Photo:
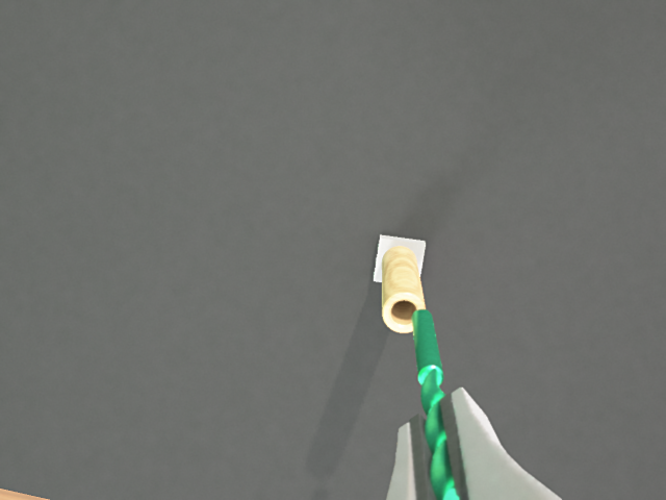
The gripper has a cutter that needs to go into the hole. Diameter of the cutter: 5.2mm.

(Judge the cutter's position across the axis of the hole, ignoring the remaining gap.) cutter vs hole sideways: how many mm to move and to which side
4.3 mm, left
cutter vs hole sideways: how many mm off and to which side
4.3 mm, right
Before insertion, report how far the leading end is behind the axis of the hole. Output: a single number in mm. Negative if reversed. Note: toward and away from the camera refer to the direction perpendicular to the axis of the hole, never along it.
-1.0
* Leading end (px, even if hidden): [421, 317]
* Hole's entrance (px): [404, 313]
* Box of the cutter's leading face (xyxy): [413, 310, 430, 325]
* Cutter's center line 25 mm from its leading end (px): [428, 363]
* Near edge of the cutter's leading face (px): [420, 310]
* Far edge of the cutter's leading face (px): [422, 325]
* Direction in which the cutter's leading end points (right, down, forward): [0.06, -0.30, 0.95]
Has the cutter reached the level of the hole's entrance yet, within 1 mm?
No
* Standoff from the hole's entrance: 6.6 mm
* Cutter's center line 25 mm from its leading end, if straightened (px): [429, 363]
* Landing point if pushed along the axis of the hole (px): [420, 307]
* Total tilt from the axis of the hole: 0°
